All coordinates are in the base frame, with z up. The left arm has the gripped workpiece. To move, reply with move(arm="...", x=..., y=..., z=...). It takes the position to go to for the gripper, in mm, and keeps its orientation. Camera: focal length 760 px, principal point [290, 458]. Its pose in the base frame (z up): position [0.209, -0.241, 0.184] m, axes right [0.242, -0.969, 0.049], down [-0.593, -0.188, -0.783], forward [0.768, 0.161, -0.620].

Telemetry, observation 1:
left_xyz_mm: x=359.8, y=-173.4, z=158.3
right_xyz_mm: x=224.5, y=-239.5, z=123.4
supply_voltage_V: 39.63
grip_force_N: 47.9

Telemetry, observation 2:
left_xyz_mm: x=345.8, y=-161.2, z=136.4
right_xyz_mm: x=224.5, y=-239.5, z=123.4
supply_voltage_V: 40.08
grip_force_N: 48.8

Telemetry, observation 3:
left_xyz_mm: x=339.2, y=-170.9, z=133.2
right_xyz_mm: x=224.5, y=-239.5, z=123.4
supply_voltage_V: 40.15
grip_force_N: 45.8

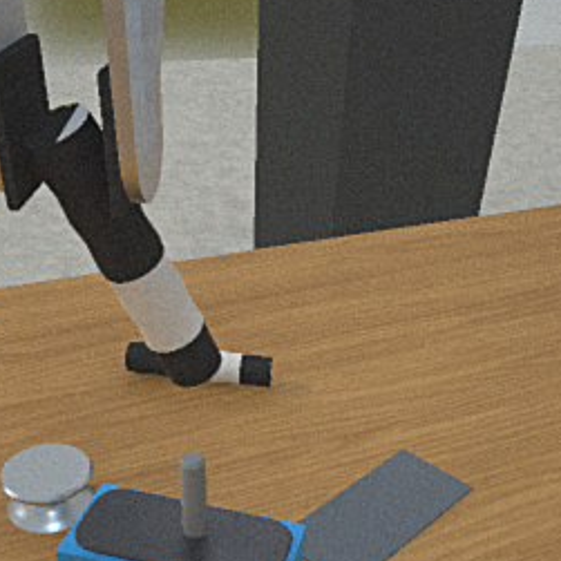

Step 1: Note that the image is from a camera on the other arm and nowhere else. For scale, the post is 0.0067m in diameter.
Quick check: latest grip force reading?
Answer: 45.8 N

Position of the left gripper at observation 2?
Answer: x=345.8, y=-161.2, z=136.4

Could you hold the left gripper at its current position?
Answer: move(arm="left", x=339.2, y=-170.9, z=133.2)
